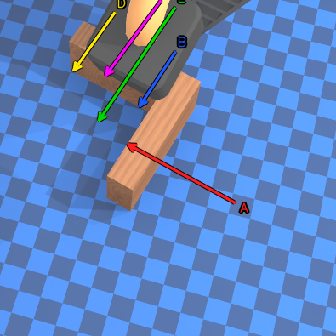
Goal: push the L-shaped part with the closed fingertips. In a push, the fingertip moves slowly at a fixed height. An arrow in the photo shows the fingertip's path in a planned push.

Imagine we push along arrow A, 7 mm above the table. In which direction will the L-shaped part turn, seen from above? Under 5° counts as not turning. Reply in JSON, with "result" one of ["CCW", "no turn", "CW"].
{"result": "CW"}
